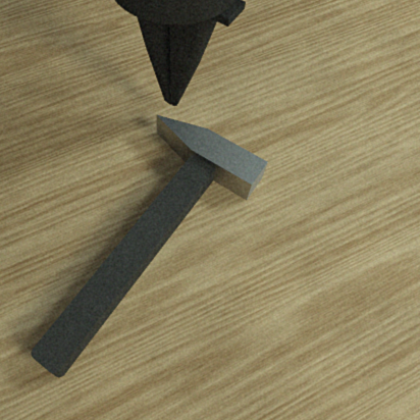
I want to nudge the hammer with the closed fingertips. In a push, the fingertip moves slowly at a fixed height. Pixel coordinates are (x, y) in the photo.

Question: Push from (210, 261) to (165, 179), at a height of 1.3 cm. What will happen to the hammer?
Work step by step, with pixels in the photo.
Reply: In the photo, it goes mostly up.
The center of mass is at (206, 167).
The push's line passes left of the center of mass.
Pushing up, left of the center of mass, turns it clockwise.
Answer: It slides, and turns clockwise by about 35° (seen from above).
